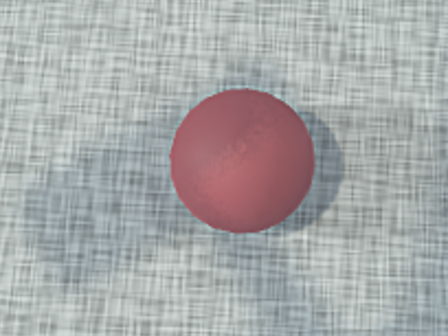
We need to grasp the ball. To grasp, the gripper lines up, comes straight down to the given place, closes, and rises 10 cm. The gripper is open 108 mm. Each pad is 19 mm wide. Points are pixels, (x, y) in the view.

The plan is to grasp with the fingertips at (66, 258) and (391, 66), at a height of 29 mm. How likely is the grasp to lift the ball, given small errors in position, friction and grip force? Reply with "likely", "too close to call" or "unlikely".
too close to call
